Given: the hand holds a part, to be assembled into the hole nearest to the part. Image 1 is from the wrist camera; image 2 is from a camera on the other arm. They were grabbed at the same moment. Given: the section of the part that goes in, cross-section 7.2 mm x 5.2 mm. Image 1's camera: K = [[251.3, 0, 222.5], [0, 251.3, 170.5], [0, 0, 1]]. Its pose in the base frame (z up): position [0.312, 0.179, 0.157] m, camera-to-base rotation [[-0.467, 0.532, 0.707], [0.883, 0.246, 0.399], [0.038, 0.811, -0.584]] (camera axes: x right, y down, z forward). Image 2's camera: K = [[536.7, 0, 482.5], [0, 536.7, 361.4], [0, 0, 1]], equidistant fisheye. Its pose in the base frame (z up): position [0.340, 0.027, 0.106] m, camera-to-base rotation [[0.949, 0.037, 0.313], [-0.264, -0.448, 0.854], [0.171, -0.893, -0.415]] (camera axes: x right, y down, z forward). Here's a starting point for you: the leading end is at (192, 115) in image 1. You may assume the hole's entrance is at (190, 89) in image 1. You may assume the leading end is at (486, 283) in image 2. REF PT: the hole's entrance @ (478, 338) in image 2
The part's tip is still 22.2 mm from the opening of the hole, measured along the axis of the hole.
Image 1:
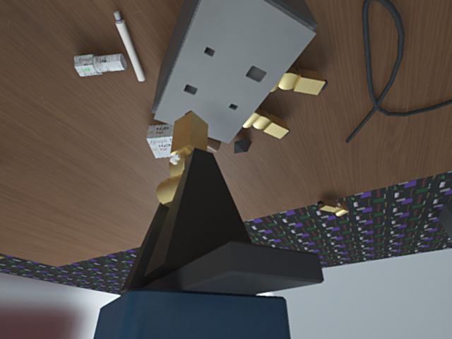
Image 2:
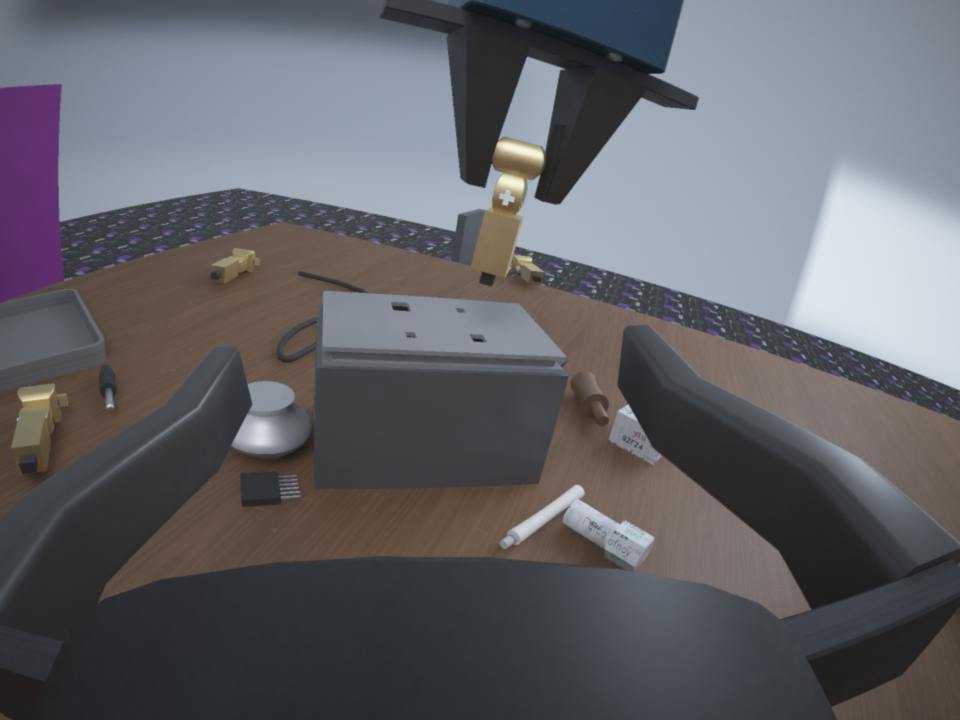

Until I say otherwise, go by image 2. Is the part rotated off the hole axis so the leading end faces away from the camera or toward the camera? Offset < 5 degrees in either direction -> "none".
none
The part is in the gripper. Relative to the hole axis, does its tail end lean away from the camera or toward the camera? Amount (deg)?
away, 1 degree
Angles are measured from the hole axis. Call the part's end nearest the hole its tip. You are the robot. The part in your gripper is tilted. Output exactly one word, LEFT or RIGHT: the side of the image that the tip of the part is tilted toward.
LEFT
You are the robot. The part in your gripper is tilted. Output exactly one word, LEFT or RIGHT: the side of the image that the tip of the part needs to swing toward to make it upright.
RIGHT
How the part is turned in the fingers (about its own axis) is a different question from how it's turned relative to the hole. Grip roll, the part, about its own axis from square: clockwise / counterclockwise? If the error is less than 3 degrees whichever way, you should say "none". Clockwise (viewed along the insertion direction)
clockwise
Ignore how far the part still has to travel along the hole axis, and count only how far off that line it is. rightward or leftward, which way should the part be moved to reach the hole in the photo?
rightward
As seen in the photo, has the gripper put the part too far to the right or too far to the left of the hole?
It has put it too far to the left.
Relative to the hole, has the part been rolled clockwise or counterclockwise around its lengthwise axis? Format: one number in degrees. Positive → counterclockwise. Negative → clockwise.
-25
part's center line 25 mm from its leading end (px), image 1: (189, 151)
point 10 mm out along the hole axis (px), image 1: (190, 100)
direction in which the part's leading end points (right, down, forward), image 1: [0.00, -0.85, 0.53]
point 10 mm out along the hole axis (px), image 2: (482, 314)
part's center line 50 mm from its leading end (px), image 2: (520, 154)
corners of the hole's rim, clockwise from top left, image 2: (469, 334), (482, 334), (487, 342), (473, 341)
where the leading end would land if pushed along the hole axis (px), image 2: (476, 336)
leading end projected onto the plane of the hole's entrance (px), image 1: (193, 90)
